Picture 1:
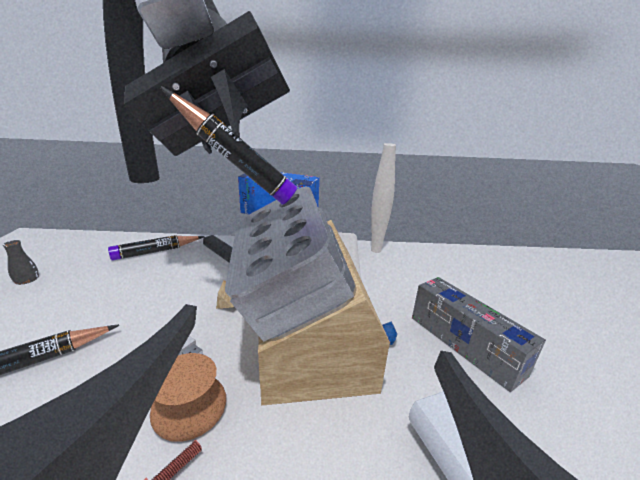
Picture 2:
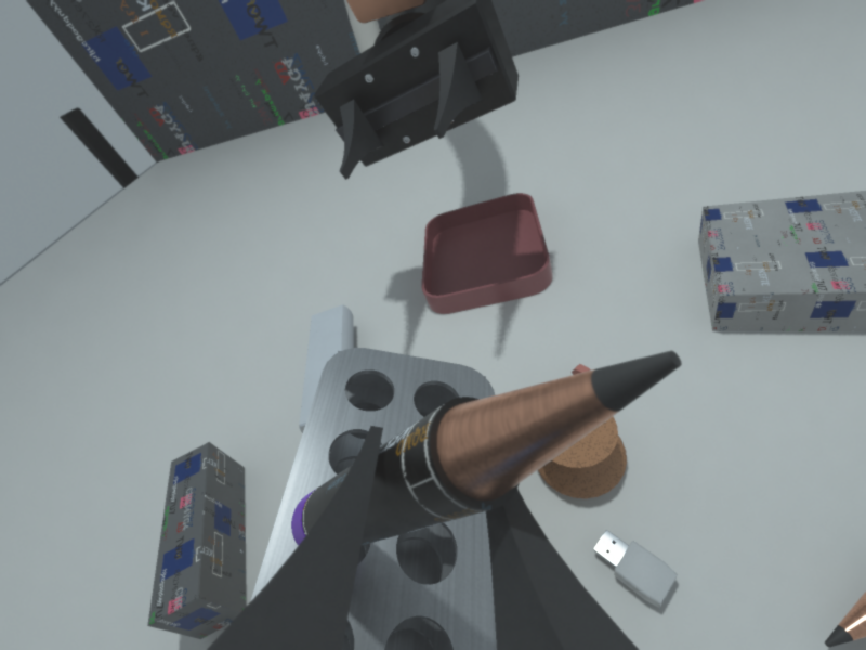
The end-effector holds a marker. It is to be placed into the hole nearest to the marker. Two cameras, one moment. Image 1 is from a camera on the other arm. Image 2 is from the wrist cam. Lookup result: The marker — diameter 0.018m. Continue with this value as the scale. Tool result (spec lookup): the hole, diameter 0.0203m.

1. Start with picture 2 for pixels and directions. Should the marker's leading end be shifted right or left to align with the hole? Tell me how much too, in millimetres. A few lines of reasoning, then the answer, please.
Leading end at [321, 522], hole at [339, 537]
Gap along the axis ≈ 12.4 mm
Pushed straight in, it lands at [321, 535]
Its miss has a component of 18.5 px left
Scale that way ≈ 3.23 px/mm
Offset = 18.5 / 3.23 = 5.7 mm
So: right, 5.7 mm

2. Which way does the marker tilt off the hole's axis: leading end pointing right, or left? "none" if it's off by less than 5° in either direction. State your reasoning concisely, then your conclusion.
Leading end at [321, 522]
50 mm back along its center line: [396, 487]
If it were straight, that would be at [320, 443]
The difference has a component of 76.5 px right
At about 4.79 px/mm, that's 76.5 / 4.79 = 16.0 mm
Its back end leans asin(16.0 / 50) = 19° that way, so its leading end points left
So: left

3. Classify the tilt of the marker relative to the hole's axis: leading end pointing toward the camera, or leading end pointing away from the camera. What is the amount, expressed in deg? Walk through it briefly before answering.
Leading end at [321, 522]
50 mm back along its center line: [396, 487]
If it were straight, that would be at [320, 443]
The difference has a component of 39.5 px toward the camera
At about 4.55 px/mm, that's 39.5 / 4.55 = 8.7 mm
Its back end leans asin(8.7 / 50) = 10° that way, so its leading end points away from the camera
So: away, 10°
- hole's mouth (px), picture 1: [291, 212]
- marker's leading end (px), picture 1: [290, 196]
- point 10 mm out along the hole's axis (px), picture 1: [285, 202]
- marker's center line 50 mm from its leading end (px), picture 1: [238, 152]
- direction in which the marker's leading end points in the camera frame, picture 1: [0.74, 0.61, 0.30]
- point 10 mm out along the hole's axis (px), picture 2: [340, 527]
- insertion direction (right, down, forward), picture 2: [-0.19, 0.67, 0.72]
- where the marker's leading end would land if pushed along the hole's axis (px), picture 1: [297, 209]
